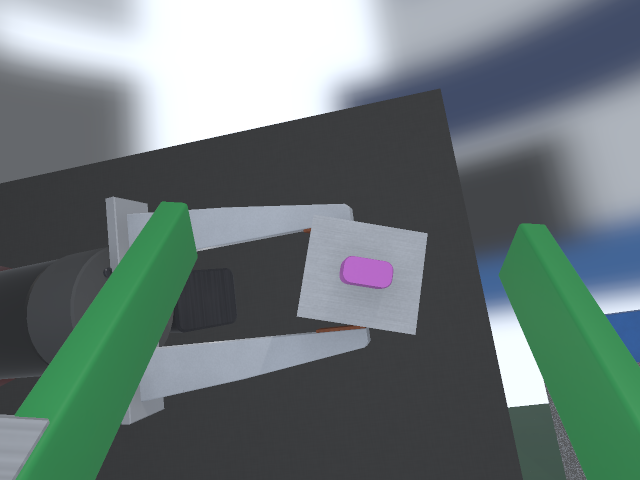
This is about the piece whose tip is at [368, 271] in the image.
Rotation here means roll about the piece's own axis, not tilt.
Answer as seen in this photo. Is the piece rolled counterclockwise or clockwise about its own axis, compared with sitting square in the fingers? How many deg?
16° clockwise
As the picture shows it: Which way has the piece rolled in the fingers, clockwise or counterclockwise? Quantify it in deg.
16° clockwise
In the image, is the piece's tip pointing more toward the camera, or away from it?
toward
